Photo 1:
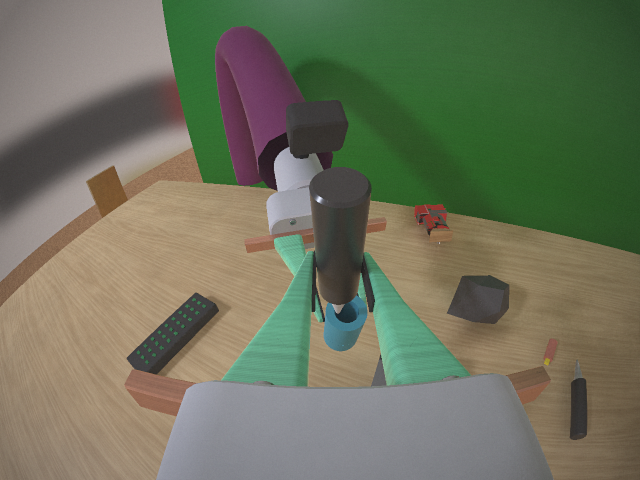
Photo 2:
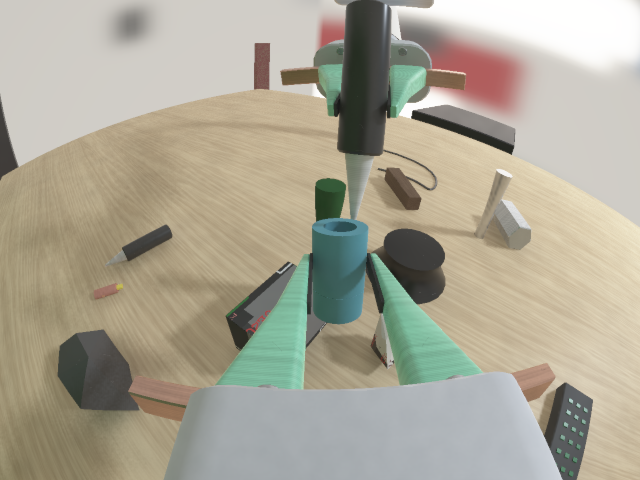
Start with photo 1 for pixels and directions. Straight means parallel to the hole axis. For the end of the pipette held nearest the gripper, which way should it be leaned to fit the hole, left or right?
right

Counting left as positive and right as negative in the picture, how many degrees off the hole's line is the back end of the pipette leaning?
3°

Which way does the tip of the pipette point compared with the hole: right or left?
Right

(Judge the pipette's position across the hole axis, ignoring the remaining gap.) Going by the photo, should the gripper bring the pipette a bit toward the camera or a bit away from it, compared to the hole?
A bit away from the camera, 2 mm.

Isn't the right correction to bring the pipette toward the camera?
No

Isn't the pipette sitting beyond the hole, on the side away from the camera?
No

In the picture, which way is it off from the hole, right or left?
left

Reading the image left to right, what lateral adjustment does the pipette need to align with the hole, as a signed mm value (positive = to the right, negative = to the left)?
+4 mm
